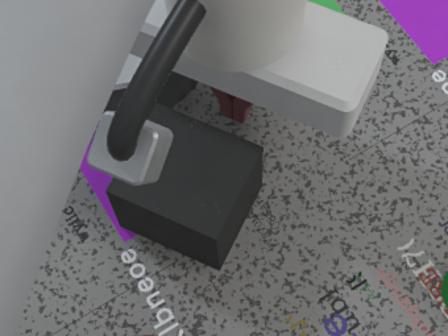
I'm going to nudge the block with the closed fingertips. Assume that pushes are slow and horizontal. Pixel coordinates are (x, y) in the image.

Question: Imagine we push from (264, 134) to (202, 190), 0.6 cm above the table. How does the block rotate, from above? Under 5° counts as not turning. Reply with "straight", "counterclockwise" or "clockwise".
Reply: straight
